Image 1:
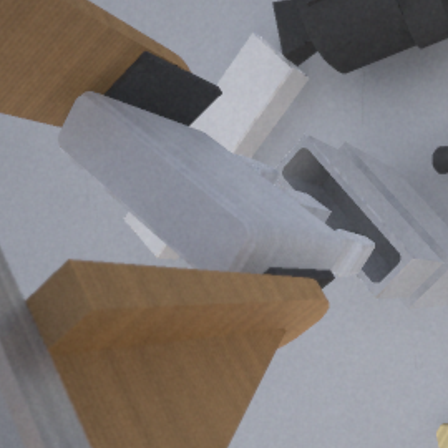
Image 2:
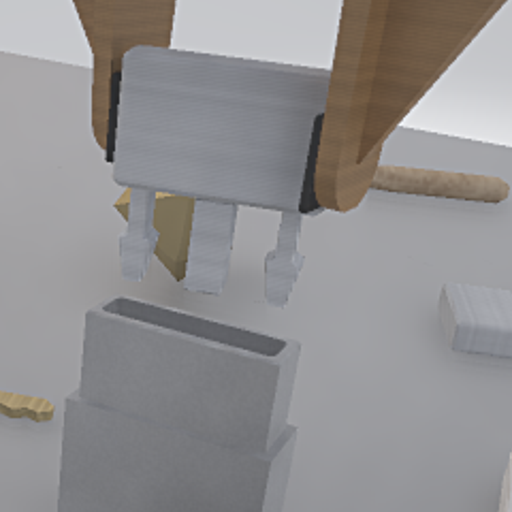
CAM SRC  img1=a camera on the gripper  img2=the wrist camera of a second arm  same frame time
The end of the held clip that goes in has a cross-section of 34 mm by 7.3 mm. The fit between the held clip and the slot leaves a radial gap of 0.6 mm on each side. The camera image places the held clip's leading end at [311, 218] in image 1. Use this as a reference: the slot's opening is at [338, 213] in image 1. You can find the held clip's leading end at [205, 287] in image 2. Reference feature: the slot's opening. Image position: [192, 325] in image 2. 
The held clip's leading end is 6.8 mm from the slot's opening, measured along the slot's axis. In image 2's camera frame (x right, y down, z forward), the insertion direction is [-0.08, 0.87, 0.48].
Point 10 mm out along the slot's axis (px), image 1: [313, 206]
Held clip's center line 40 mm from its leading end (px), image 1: [147, 183]
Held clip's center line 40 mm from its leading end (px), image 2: [236, 63]
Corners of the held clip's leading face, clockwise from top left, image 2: [130, 267], [289, 295], [284, 308], [121, 279]
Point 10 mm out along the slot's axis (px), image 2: [199, 275]
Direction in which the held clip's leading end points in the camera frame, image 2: [-0.09, 0.88, 0.47]
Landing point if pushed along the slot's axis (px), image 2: [200, 321]
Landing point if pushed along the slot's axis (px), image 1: [328, 222]
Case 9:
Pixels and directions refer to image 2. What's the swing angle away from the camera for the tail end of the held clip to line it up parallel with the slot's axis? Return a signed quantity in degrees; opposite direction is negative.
-1
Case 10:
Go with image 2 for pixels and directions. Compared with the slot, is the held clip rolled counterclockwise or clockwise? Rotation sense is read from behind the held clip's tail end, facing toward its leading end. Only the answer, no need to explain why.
Counterclockwise
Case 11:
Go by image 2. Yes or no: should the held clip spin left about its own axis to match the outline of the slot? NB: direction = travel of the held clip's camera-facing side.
Yes
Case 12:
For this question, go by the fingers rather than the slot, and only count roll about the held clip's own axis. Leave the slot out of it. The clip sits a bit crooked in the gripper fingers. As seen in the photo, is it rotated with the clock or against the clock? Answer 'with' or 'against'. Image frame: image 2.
against
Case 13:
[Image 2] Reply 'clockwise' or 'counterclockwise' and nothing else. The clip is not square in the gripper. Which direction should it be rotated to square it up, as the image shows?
clockwise
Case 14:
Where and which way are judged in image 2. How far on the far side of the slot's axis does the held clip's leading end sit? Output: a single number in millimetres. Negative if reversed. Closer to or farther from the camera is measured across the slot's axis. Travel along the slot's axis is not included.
2.7
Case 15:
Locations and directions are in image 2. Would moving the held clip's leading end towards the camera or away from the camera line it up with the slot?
Towards
